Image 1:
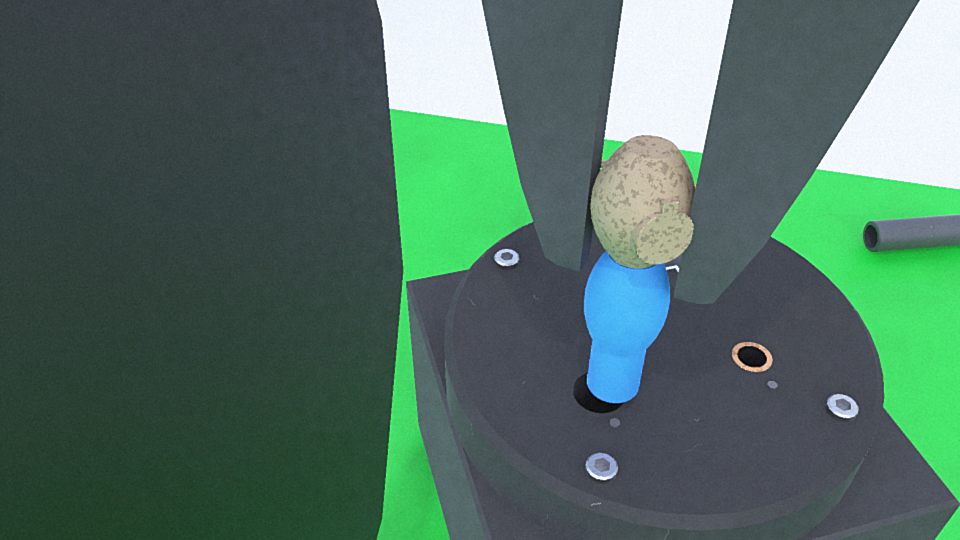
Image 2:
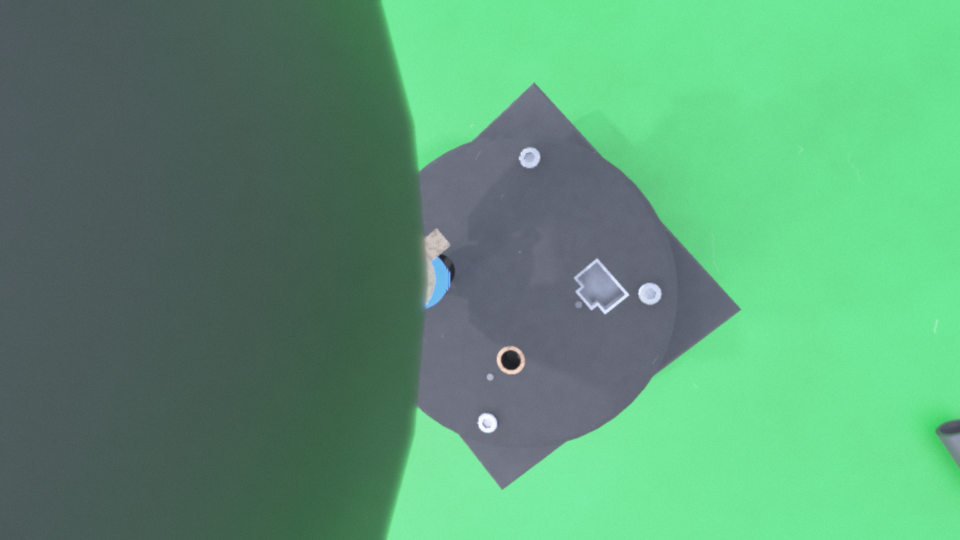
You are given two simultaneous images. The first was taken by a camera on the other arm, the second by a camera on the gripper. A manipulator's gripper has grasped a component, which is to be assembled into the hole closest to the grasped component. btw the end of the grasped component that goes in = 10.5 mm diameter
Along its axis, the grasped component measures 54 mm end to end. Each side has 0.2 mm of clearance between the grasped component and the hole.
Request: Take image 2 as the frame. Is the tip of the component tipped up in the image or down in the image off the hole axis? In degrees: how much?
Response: Down, 1.1°
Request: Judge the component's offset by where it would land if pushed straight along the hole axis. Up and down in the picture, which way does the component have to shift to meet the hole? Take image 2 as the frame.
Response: Up
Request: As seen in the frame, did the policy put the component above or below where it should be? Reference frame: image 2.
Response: Below
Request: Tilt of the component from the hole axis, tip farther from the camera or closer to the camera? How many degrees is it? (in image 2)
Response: Farther, 6.8°
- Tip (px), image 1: x=612, y=385
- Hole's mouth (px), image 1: x=599, y=391
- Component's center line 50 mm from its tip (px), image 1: x=648, y=168
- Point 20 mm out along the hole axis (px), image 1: x=609, y=325
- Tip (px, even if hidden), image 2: x=434, y=279
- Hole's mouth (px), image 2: x=438, y=271
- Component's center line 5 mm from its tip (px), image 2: x=431, y=279
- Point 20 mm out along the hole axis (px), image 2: x=415, y=271
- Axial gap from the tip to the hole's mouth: 3.5 mm
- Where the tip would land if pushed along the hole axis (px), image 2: x=437, y=279
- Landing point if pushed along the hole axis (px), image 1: x=610, y=396
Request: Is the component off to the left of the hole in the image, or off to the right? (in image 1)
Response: It's off to the right.
